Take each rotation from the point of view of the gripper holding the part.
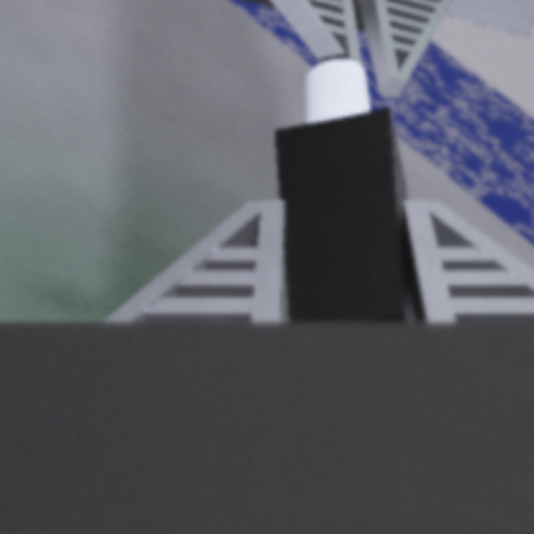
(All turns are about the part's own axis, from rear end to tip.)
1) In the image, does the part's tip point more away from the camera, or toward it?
away
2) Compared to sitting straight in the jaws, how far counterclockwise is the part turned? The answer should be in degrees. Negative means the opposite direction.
12
